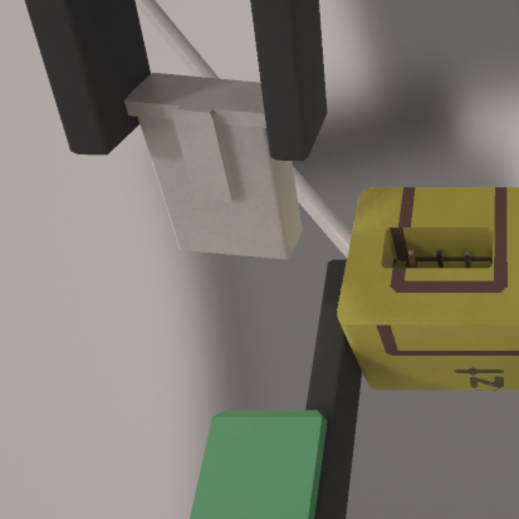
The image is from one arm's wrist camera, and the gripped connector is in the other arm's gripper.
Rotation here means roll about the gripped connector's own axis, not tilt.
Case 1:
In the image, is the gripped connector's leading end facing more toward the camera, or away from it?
Away

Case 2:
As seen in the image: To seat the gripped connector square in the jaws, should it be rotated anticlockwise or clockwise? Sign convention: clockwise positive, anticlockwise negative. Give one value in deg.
-6

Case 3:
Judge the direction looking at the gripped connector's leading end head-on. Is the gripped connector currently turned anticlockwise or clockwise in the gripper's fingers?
Anticlockwise

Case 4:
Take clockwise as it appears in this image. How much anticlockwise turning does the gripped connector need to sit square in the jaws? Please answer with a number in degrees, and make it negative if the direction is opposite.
6
